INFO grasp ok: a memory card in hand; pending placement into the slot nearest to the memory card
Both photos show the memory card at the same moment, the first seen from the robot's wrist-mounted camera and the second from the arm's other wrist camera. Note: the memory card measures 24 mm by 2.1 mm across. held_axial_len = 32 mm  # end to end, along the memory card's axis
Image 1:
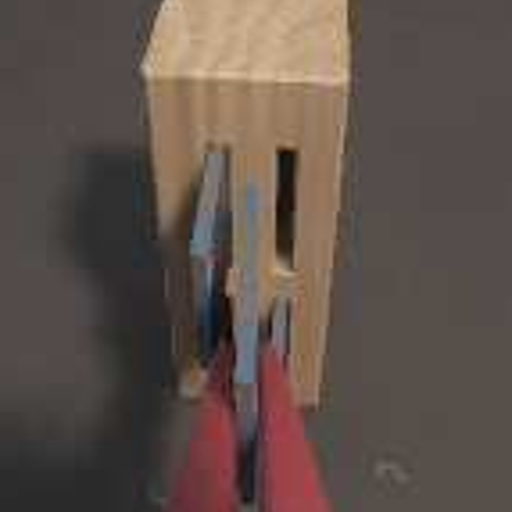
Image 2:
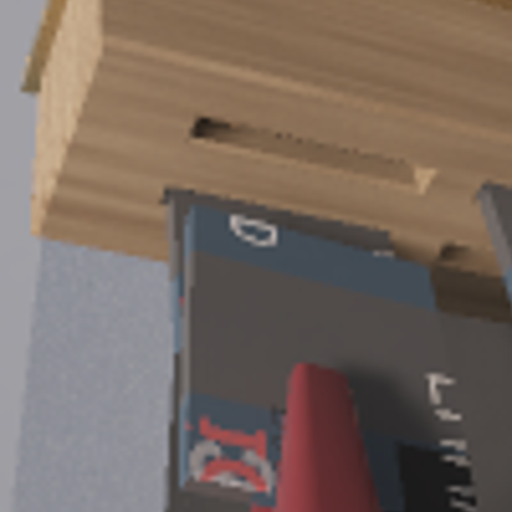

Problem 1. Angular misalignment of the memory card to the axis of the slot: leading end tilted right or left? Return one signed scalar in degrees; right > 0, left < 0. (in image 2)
3

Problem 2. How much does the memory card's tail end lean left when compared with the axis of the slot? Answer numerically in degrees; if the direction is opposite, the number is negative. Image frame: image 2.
3

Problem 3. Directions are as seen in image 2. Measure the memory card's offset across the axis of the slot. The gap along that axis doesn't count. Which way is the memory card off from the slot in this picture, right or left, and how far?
Left, 2.0 mm

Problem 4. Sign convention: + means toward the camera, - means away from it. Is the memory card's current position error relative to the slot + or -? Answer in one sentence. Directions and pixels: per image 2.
The error is -.

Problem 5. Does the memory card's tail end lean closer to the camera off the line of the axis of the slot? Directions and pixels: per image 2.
yes

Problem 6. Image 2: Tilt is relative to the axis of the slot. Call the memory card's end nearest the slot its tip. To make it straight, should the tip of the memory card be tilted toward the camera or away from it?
The tip should be tilted 6° toward the camera.
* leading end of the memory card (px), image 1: [250, 254]
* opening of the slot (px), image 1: [283, 215]
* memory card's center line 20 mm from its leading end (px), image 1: [247, 366]
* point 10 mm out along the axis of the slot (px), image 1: [279, 268]
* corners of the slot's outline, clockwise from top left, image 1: [276, 150], [295, 150], [290, 272], [273, 272]
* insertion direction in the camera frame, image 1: [0.08, -0.65, 0.76]
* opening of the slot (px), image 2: [314, 157]
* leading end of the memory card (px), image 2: [309, 243]
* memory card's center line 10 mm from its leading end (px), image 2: [316, 315]
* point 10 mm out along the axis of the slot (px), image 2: [329, 228]
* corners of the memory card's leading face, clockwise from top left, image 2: [192, 202], [427, 265], [418, 280], [185, 218]
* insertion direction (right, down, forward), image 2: [-0.13, -0.62, 0.77]
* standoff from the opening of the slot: 7.9 mm
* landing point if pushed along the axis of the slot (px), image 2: [299, 187]
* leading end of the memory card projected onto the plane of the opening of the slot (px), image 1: [254, 214]
